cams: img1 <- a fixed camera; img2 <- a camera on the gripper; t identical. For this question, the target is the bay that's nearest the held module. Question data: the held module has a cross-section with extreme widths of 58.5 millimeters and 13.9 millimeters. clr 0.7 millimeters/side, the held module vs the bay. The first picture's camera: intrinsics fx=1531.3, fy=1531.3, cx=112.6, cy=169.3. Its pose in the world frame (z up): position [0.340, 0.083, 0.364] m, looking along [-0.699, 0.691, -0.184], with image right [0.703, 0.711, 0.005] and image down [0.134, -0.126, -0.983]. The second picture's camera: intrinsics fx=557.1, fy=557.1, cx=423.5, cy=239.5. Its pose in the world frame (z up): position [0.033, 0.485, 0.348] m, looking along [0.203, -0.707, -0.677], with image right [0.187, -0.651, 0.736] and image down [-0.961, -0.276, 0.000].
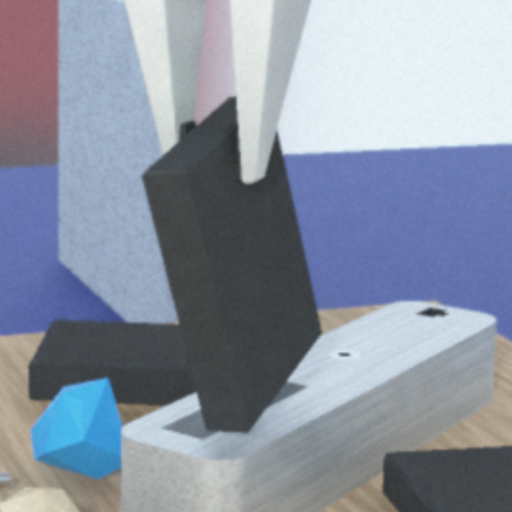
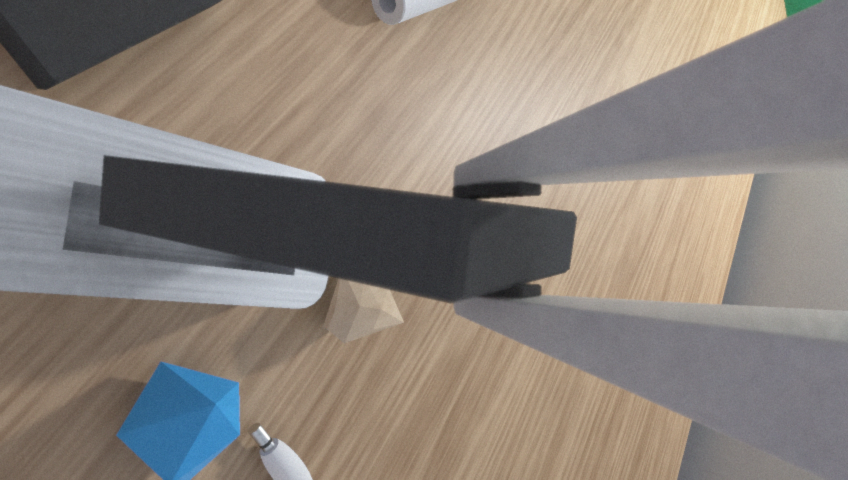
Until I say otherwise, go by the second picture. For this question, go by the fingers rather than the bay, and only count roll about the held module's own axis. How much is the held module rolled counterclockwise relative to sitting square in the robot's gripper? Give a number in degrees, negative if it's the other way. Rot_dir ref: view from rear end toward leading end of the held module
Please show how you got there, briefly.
Across its leading end, its midline runs from x=213, y=219 to x=217, y=173
Square in the fingers, that would run from x=213, y=219 to x=218, y=173
So it's rolled about 1° counterclockwise
So: 1
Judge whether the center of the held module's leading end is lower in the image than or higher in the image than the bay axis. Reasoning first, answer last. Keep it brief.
Leading end at x=215, y=196, bay at x=200, y=235
Gap along the axis ≈ 9.0 mm
Pushed straight in, it lands at x=198, y=198
Its miss has a component of 36.7 px up in the image
Scale that way ≈ 3.9 px/mm
Offset = 36.7 / 3.9 = 9.4 mm
So: higher
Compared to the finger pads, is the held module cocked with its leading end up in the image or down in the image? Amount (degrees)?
up, 8°
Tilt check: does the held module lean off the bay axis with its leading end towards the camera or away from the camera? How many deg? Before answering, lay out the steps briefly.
If it were straight, the held module would be seen about 27° from end-on
It's seen about 41° from end-on
Its rear end leans 41 - 27 = 14° away from the camera, so its leading end points towards the camera
So: towards, 14°
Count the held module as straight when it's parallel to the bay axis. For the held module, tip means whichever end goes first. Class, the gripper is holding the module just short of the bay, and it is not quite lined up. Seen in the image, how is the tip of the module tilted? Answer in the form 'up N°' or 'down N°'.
up 10°
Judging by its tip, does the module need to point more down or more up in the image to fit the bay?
down
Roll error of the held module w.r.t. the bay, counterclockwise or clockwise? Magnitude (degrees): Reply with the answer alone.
counterclockwise, 8°
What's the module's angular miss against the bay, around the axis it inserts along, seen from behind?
8 degrees counterclockwise
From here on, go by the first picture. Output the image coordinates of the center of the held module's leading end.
x=267, y=382
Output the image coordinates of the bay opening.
x=237, y=406
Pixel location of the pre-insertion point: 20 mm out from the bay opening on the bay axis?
x=239, y=342
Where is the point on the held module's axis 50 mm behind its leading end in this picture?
x=231, y=231
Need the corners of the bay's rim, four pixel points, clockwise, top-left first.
x=159, y=428, x=268, y=377, x=309, y=386, x=203, y=439
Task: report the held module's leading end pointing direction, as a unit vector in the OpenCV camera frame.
[0.24, 0.92, 0.31]
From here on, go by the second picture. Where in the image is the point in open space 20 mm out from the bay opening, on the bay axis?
x=240, y=234
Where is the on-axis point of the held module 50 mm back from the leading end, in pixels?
x=385, y=223
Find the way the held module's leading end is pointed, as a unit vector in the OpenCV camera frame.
[-0.87, -0.15, 0.47]
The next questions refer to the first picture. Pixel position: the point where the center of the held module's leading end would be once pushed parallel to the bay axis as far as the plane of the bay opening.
x=266, y=411
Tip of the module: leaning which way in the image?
Right
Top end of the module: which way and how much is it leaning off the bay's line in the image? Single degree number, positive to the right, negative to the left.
-13°
